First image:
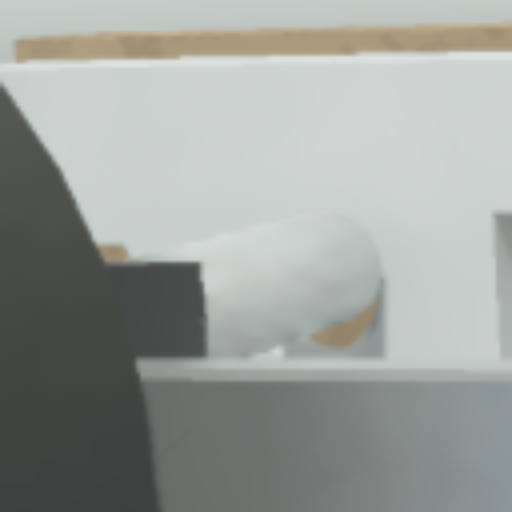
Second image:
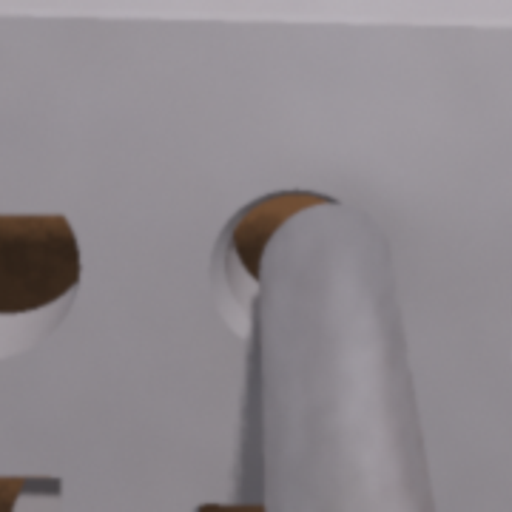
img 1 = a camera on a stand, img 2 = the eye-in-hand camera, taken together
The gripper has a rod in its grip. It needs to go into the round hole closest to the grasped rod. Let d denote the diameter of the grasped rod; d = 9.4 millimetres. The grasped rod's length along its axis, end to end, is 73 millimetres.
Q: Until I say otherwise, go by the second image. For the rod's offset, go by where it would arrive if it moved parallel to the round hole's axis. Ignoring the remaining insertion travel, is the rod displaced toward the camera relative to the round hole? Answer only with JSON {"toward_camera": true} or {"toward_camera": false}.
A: {"toward_camera": true}
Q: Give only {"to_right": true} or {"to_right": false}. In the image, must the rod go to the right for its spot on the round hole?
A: {"to_right": false}
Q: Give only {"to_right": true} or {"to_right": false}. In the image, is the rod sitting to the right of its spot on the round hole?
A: {"to_right": true}
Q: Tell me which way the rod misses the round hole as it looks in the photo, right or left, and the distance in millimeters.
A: Right, 2 millimeters
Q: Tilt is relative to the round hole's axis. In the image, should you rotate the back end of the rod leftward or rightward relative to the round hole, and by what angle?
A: Leftward, 9°
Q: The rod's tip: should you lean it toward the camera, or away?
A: toward
